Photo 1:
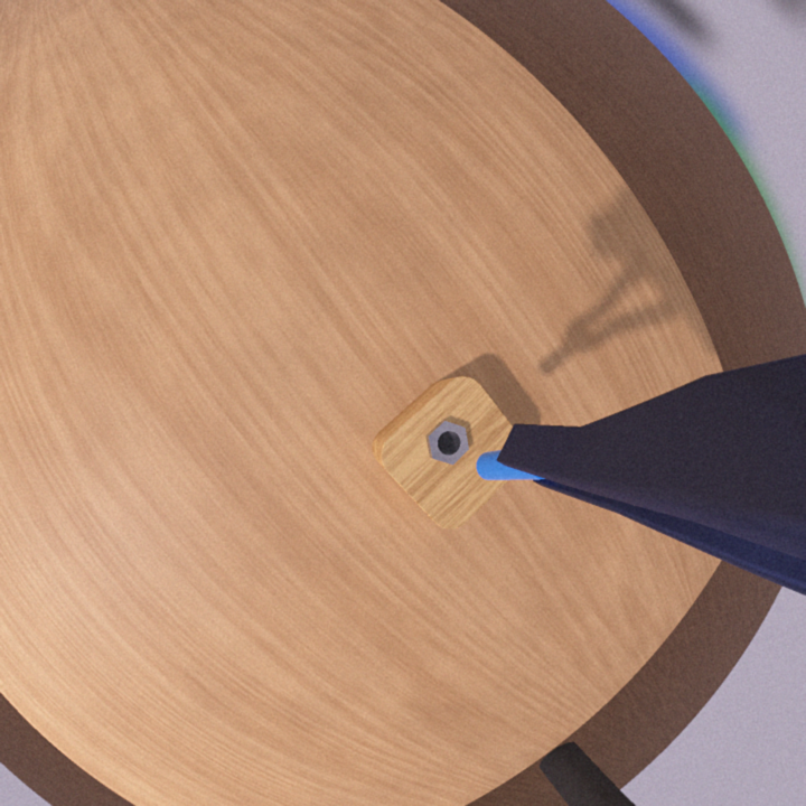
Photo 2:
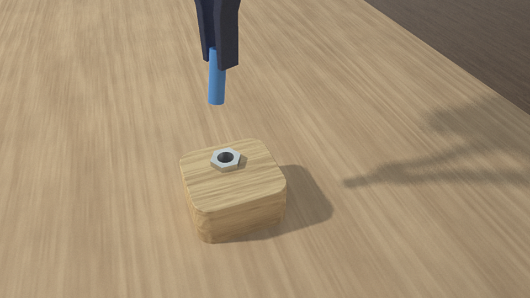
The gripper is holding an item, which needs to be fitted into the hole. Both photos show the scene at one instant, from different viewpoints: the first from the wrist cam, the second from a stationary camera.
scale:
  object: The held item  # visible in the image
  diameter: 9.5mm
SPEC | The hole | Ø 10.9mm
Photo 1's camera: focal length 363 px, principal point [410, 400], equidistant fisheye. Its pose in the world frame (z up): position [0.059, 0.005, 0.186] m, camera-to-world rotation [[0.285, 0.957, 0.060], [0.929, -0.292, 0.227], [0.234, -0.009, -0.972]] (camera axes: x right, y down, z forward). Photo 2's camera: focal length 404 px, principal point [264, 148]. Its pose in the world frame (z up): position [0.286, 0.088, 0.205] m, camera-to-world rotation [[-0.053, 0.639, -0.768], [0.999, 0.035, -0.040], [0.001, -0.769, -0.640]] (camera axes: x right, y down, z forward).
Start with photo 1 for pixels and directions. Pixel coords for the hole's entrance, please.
[449, 443]

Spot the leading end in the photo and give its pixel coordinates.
[488, 465]

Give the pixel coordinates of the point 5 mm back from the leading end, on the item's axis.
[496, 465]

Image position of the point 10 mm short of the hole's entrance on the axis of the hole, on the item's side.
[457, 445]

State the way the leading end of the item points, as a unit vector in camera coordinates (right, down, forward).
[-0.27, 0.20, 0.94]

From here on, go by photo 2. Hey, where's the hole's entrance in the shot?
[225, 157]

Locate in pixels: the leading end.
[216, 101]

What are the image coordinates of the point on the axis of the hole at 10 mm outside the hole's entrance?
[224, 145]

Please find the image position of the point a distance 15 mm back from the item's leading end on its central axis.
[217, 76]

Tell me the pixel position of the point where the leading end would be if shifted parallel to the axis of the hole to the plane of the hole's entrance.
[221, 159]

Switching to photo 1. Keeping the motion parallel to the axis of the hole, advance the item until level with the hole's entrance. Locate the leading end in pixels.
[445, 450]

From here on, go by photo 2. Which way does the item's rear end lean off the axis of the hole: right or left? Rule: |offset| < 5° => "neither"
right

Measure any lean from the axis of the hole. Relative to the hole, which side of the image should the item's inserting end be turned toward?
Right

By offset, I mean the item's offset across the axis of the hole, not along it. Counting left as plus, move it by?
-2.8 mm

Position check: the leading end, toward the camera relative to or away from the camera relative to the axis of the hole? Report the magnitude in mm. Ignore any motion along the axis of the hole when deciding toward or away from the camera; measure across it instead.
toward, 2.1 mm

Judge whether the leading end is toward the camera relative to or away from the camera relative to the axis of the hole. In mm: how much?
toward, 2.1 mm

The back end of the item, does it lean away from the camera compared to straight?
Yes
